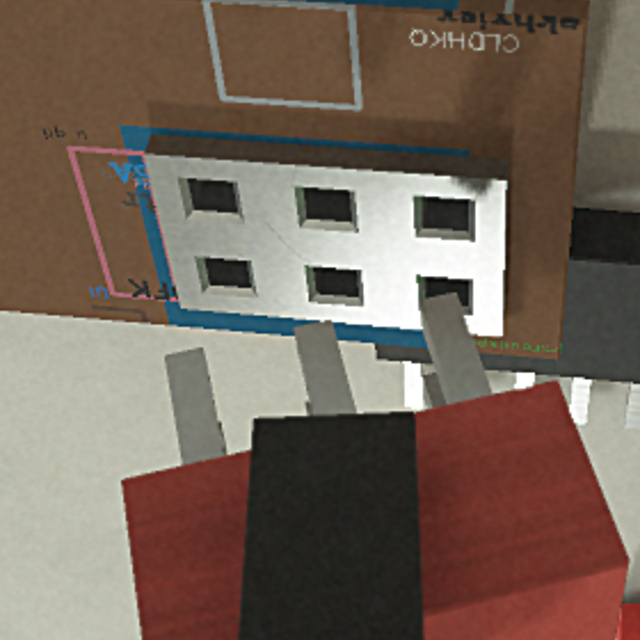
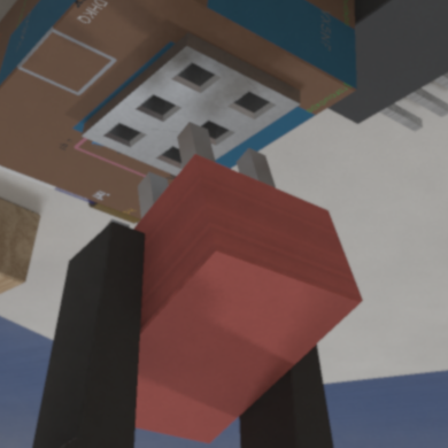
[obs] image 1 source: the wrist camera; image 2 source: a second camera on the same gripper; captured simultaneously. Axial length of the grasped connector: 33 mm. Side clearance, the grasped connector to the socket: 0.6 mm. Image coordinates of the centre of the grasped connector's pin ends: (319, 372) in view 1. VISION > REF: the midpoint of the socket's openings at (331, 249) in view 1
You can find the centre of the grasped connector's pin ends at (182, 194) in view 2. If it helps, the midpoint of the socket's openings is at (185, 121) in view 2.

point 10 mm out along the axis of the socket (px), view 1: (313, 323)
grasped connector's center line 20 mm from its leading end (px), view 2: (198, 285)
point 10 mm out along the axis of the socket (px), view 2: (180, 167)
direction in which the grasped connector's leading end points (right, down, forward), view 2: [-0.17, -0.60, 0.78]
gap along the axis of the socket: 15.9 mm
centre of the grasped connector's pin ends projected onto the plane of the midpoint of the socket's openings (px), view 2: (191, 117)
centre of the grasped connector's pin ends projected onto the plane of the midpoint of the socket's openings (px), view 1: (346, 250)

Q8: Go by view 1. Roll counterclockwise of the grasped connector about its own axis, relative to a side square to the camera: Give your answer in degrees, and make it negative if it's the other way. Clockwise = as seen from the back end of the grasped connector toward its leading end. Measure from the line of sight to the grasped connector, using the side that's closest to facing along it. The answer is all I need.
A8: -4

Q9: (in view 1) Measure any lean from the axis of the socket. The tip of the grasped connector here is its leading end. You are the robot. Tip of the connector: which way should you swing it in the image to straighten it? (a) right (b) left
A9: a
